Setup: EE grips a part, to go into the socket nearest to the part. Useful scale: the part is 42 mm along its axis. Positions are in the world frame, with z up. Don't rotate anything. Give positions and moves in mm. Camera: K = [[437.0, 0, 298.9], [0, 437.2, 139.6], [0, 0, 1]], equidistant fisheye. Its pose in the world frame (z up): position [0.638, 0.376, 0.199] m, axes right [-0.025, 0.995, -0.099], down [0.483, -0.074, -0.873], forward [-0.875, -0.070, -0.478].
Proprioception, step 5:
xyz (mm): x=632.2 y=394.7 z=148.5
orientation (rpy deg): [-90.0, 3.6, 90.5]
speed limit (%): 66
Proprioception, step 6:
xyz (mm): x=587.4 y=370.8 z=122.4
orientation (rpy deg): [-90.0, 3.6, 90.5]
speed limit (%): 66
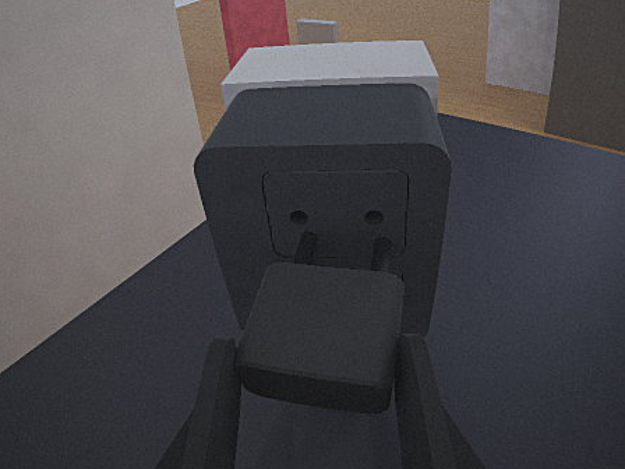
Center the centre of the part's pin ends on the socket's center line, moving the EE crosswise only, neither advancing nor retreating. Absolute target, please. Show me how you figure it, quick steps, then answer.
Now at x=587.4 y=370.8 z=122.4
Move by x=-0.3 y=-2.4 z=5.6
x: 587.4 - 0.3 = 587.1
y: 370.8 - 2.4 = 368.4
z: 122.4 + 5.6 = 128.0
Final answer: x=587.1 y=368.4 z=128.0

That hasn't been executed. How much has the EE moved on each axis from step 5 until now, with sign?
x=-44.8 y=-23.9 z=-26.1
